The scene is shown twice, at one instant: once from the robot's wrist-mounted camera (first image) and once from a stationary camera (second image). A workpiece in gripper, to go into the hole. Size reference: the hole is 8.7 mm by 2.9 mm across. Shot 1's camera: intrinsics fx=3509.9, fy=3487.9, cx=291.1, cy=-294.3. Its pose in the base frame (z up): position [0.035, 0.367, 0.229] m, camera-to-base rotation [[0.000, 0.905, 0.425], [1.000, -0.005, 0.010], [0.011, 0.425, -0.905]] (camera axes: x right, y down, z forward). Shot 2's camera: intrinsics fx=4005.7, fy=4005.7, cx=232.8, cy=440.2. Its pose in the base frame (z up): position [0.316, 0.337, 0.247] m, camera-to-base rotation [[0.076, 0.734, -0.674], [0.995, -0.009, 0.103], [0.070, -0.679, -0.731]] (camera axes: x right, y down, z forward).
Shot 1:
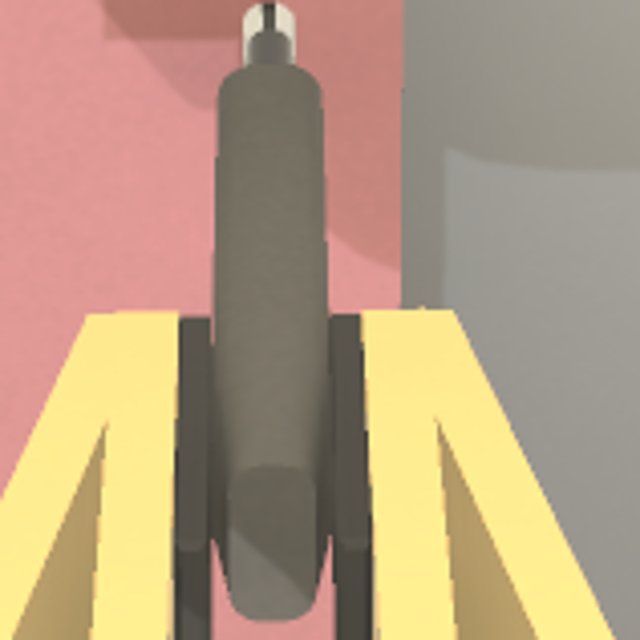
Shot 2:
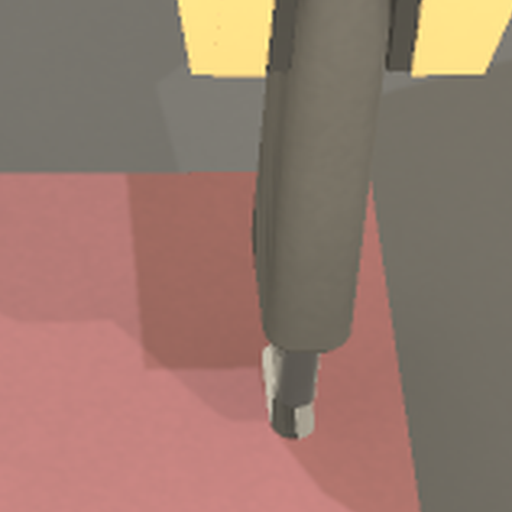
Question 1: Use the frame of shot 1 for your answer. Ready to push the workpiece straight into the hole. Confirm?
Yes. It's lined up and straight, so guide it straight in.
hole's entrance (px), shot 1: [269, 69]
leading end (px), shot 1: [270, 90]
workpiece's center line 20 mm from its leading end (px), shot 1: [271, 297]
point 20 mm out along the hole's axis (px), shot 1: [271, 271]
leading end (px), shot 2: [291, 363]
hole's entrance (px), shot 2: [288, 389]
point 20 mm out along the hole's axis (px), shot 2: [314, 165]
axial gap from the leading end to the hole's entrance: 2.4 mm
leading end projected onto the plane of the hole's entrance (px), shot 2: [288, 389]
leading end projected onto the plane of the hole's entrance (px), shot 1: [269, 68]
